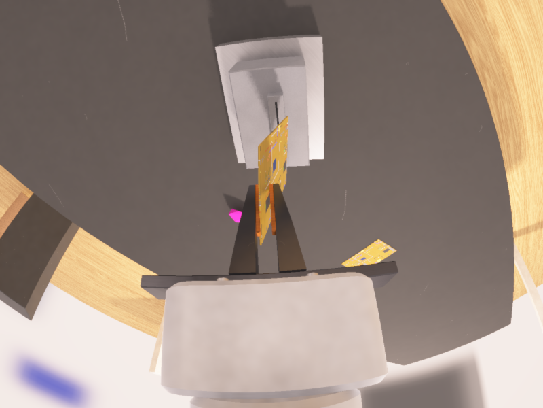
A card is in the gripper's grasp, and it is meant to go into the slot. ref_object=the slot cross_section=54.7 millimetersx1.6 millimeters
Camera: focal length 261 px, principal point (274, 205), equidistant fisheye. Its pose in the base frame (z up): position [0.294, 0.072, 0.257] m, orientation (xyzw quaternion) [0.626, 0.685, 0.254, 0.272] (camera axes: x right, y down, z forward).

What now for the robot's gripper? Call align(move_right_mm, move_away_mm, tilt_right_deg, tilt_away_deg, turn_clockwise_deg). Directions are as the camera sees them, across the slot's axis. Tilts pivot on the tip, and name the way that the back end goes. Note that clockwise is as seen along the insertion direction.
align(-7.0, -5.4, 9, 14, -4)
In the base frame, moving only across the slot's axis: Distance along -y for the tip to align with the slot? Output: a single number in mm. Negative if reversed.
7
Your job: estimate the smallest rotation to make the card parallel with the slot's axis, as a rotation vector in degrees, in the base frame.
[-9, 14, 0]
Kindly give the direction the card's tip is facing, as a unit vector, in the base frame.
[0.24, 0.16, -0.96]
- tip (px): (286, 150)
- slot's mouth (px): (278, 132)
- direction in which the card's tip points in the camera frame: [0.20, -0.47, 0.86]
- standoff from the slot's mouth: 18 mm
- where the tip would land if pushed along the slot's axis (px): (287, 138)
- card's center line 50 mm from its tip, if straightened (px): (285, 191)
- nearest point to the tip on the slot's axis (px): (278, 143)
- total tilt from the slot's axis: 17 degrees
